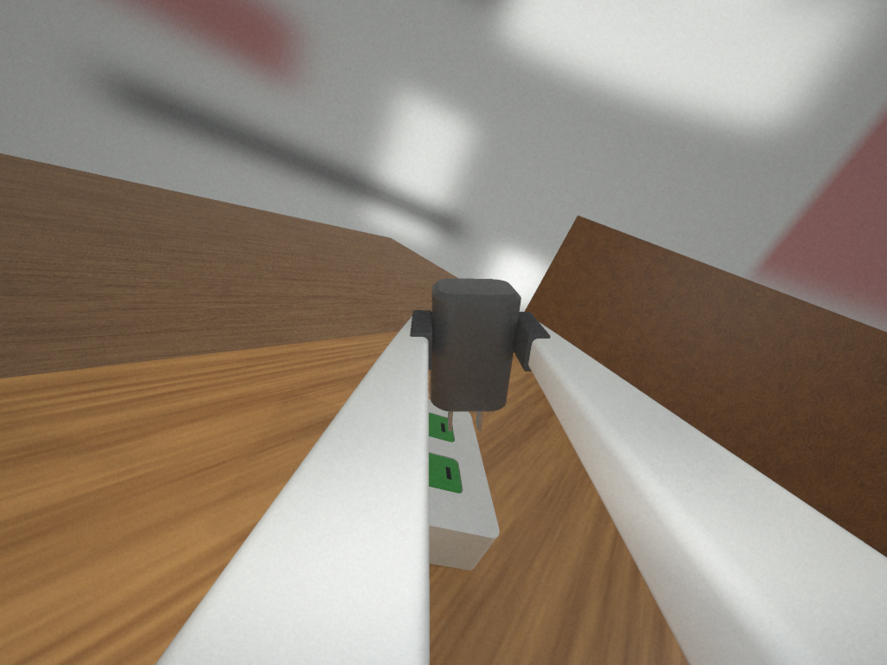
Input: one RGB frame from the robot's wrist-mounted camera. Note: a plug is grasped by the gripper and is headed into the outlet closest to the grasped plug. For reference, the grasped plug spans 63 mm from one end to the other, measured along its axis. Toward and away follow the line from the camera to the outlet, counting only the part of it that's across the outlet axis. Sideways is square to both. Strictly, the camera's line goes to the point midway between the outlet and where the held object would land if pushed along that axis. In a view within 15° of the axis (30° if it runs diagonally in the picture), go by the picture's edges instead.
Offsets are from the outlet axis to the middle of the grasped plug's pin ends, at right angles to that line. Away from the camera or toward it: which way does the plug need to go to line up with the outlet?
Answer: away
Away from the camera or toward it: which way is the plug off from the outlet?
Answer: toward
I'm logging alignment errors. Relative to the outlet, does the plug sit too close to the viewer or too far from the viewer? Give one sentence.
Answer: It sits too close to the viewer.
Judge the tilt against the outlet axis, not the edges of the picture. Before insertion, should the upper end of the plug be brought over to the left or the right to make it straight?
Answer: right
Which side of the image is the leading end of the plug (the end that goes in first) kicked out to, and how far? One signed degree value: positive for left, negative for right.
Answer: -18.9°
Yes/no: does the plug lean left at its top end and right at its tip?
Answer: yes
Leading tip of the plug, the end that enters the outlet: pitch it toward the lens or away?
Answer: Toward the lens
